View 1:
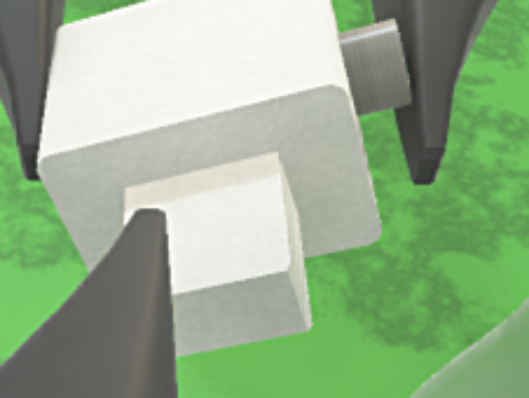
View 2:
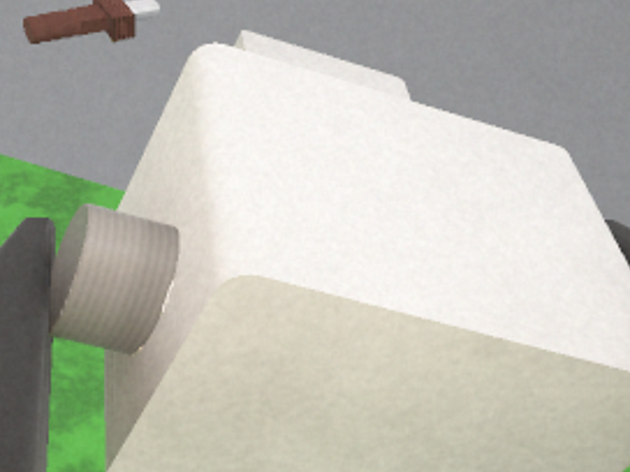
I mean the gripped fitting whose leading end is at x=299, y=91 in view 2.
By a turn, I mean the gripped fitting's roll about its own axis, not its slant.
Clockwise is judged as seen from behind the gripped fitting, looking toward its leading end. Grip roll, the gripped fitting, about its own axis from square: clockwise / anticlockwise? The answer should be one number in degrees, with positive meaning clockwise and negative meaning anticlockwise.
+19
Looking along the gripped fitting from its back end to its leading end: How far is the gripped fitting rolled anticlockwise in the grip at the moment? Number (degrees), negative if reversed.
-19
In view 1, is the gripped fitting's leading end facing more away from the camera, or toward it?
Toward
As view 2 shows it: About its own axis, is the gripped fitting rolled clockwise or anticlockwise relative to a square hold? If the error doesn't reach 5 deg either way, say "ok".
Clockwise
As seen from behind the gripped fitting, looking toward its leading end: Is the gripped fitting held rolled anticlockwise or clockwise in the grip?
Clockwise
